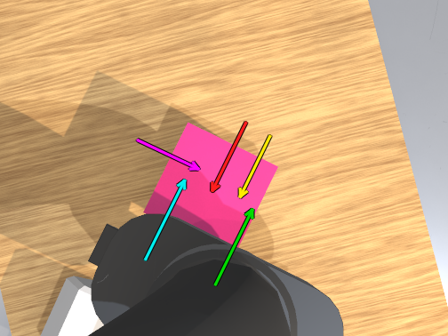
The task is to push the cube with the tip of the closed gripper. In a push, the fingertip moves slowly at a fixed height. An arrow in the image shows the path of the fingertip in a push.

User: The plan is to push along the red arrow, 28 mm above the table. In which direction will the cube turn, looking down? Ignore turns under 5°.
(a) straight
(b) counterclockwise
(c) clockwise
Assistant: a
